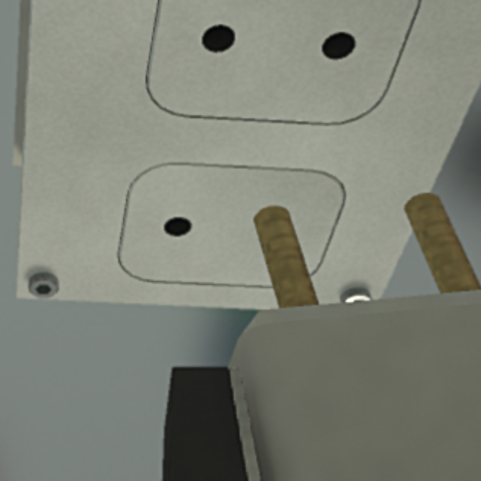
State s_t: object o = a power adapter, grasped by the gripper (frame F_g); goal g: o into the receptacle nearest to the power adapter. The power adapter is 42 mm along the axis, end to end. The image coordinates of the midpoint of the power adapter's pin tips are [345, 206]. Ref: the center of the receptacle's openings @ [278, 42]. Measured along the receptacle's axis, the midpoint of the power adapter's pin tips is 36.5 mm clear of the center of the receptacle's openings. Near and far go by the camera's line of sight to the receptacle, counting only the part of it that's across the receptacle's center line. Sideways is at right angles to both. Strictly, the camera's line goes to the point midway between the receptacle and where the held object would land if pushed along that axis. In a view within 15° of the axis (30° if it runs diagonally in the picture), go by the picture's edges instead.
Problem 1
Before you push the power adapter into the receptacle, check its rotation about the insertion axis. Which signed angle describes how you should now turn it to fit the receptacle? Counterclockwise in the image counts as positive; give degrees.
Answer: -4°

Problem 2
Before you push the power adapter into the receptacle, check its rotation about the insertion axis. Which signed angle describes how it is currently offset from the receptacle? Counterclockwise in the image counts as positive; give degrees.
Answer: +4°

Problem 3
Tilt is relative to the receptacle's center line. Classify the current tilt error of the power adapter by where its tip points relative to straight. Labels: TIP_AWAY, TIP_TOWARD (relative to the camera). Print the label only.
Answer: TIP_TOWARD

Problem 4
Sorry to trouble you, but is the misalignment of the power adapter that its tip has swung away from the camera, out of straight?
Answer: No

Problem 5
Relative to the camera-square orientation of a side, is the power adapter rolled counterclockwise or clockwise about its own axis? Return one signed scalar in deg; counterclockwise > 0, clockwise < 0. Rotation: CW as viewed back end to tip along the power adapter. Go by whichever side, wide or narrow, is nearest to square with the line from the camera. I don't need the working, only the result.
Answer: -25

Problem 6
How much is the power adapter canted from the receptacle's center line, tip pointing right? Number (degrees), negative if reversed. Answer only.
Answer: -1

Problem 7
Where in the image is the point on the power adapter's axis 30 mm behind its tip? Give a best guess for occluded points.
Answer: [439, 453]

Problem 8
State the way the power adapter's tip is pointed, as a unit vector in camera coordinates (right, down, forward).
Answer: [-0.10, -0.76, 0.64]

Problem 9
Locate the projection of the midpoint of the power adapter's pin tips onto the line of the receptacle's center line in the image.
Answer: [336, 207]

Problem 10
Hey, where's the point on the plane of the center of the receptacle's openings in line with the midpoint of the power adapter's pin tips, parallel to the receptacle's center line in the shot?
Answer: [286, 41]

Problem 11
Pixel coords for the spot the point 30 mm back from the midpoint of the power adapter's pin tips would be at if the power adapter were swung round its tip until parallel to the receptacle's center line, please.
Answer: [425, 428]
